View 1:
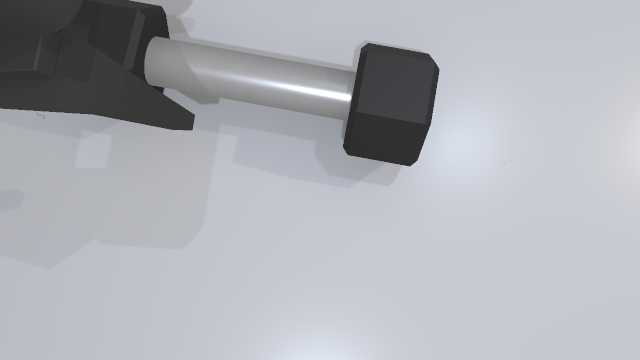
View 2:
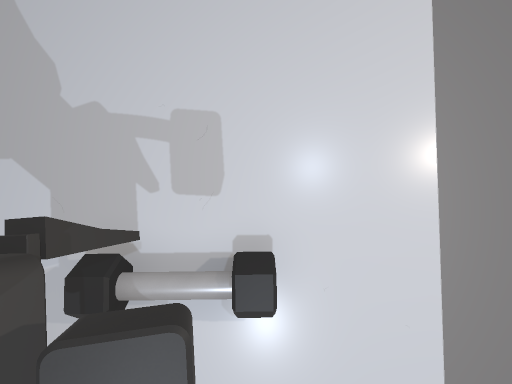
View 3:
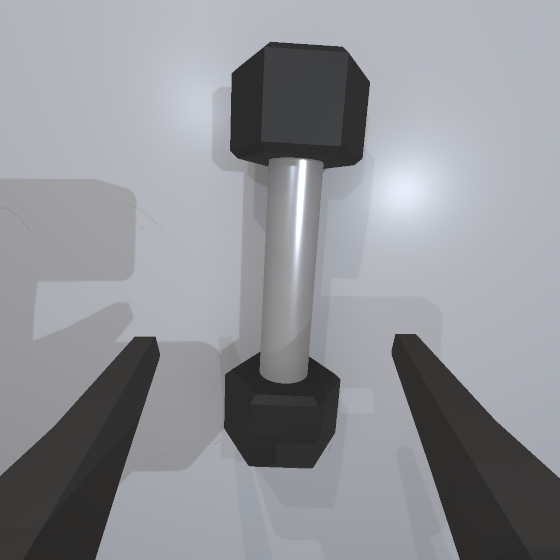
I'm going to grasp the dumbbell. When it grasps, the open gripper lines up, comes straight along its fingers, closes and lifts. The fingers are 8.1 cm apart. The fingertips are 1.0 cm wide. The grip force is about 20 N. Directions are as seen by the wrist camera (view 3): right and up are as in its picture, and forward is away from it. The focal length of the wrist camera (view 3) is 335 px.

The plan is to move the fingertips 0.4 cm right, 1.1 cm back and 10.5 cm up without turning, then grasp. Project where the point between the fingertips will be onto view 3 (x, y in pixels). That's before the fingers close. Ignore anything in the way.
(289, 11)

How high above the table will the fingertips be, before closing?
6.1 cm

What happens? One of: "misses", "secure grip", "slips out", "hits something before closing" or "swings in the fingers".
misses

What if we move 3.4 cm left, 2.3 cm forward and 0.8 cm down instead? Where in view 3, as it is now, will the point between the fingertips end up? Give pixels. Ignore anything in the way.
(193, 351)
